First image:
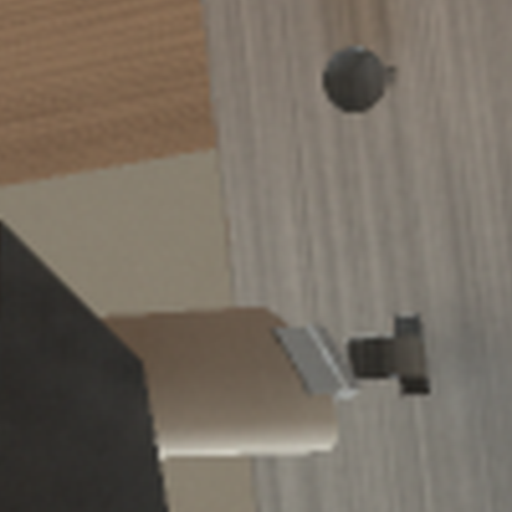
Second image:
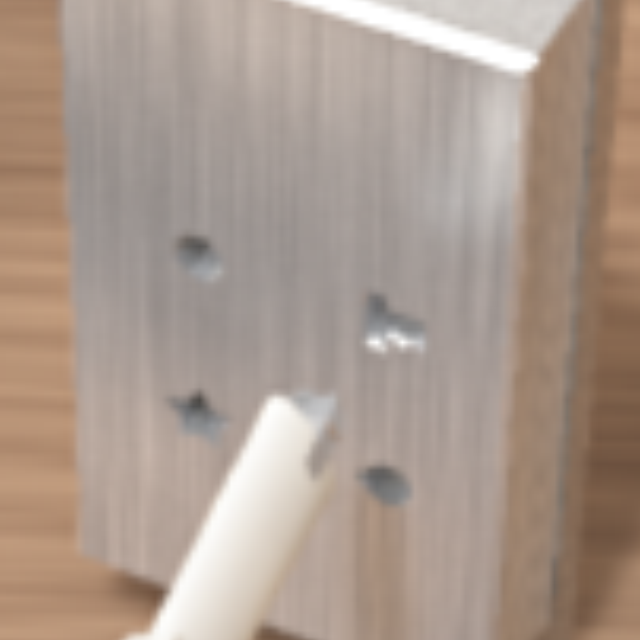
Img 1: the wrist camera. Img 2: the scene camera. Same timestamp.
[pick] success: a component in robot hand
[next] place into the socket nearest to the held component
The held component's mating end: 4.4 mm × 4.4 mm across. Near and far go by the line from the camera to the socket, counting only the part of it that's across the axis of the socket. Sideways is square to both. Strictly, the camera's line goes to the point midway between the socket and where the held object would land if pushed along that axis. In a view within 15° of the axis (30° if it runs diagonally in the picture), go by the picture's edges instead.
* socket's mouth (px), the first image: [386, 356]
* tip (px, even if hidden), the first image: [330, 375]
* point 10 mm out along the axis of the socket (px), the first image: [328, 357]
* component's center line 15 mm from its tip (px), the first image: [209, 382]
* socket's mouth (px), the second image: [393, 325]
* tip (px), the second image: [324, 402]
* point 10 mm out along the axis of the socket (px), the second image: [338, 403]
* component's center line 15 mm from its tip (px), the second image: [256, 531]
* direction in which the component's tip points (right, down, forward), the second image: [0.36, -0.66, 0.67]
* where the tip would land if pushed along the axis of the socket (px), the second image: [388, 312]
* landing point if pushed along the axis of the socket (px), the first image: [395, 373]
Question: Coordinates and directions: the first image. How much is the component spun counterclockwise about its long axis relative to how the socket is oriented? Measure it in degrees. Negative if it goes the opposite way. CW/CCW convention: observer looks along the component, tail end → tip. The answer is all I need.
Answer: +27.0
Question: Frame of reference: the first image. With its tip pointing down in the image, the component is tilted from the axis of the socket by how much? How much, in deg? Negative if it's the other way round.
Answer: -0.6
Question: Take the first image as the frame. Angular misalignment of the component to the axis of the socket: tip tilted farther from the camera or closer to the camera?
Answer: closer
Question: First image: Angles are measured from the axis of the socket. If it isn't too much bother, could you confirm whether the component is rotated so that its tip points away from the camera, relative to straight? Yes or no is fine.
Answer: No
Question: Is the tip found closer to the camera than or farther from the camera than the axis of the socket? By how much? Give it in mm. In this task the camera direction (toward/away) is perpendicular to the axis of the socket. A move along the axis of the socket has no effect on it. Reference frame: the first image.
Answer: 0.6 mm closer
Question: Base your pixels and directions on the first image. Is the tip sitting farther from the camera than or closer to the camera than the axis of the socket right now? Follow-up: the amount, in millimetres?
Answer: 0.6 mm closer
